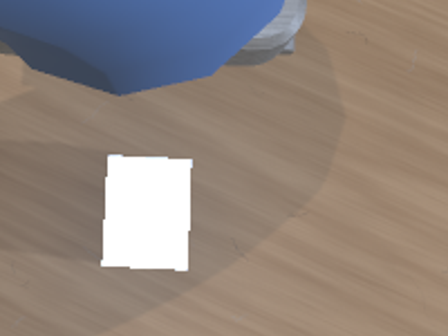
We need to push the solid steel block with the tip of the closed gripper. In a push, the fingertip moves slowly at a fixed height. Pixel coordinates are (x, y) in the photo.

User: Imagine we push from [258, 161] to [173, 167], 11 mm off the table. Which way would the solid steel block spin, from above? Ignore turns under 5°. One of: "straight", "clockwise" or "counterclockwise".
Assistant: counterclockwise

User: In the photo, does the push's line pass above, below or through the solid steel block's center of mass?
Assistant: Above it

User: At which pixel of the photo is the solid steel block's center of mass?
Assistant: [146, 213]

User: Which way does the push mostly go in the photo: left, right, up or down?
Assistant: left
